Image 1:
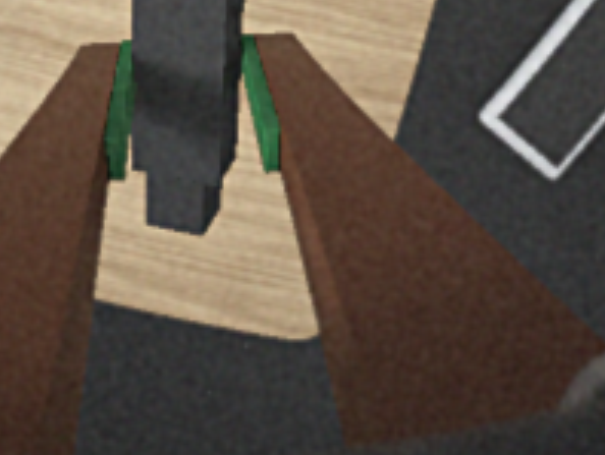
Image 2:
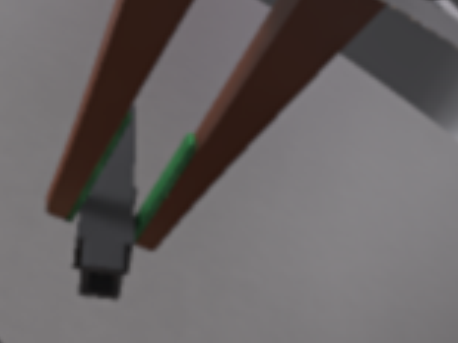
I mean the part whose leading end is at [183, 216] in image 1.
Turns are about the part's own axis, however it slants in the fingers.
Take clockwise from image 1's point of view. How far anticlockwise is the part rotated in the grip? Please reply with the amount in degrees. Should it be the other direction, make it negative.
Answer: -20
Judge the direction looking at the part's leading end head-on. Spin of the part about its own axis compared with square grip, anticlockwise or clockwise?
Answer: anticlockwise
